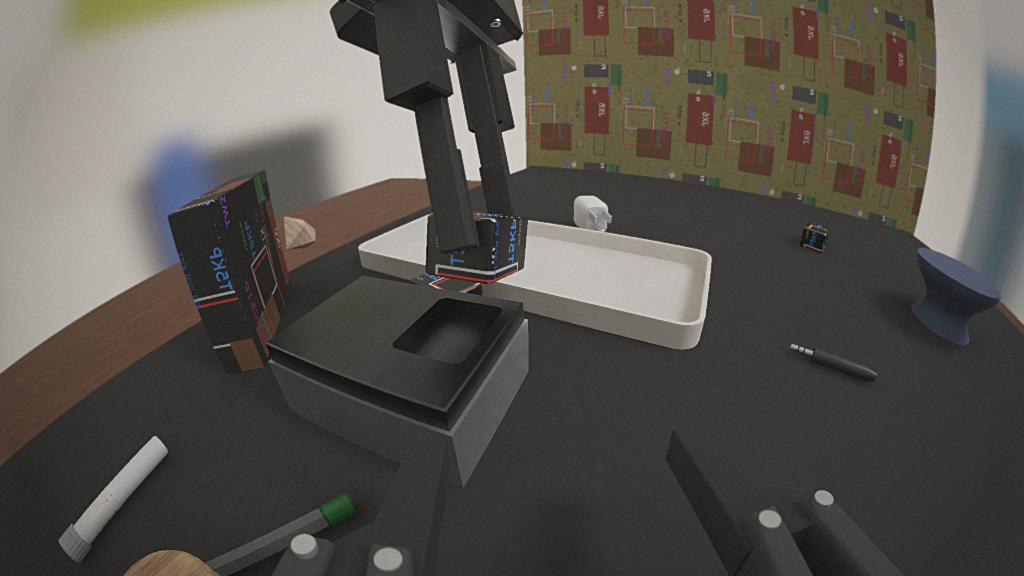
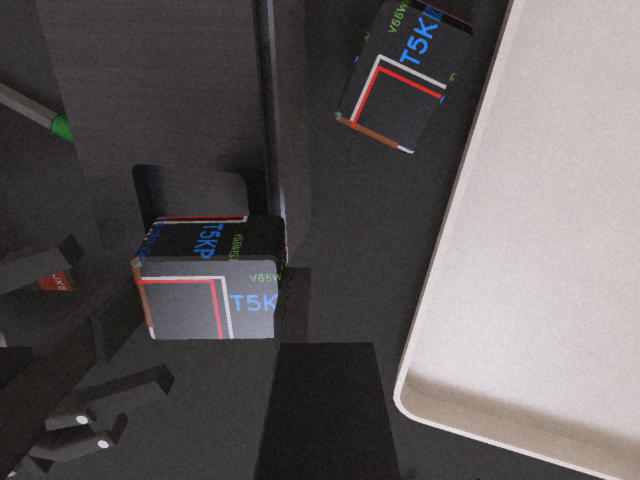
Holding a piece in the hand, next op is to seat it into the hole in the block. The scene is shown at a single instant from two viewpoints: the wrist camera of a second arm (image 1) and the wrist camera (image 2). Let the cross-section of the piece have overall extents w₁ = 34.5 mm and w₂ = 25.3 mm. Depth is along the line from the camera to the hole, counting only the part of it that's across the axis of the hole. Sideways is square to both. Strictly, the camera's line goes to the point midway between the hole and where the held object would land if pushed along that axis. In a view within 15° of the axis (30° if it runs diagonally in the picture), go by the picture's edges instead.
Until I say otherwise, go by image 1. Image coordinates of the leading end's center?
(477, 271)
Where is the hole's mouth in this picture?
(449, 326)
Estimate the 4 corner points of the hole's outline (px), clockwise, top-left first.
(388, 346), (441, 296), (504, 307), (459, 365)
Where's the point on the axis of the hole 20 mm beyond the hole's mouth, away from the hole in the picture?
(443, 275)
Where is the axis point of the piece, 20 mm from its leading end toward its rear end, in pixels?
(481, 216)
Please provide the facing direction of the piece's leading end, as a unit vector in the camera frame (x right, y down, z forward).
[-0.08, 0.97, 0.23]
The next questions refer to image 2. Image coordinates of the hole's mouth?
(192, 210)
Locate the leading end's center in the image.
(224, 255)
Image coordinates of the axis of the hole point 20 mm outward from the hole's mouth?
(157, 243)
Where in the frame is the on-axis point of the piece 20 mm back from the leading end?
(211, 300)
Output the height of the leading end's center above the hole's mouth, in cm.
1.5 cm
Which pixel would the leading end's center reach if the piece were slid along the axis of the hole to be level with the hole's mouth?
(245, 229)
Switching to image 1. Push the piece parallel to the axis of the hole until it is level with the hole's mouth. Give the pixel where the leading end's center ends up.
(480, 306)
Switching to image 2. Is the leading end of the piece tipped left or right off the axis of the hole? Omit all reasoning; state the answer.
Left
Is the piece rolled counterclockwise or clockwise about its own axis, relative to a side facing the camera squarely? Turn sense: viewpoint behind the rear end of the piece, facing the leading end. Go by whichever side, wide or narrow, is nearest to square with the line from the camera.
Counterclockwise
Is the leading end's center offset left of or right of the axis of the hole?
Right
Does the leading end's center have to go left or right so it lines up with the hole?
Left
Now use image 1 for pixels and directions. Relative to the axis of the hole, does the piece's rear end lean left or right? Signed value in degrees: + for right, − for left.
8.0
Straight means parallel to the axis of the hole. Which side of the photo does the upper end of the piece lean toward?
The right.
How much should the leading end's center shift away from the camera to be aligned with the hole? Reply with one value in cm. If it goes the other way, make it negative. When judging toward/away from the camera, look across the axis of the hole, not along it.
-1.2
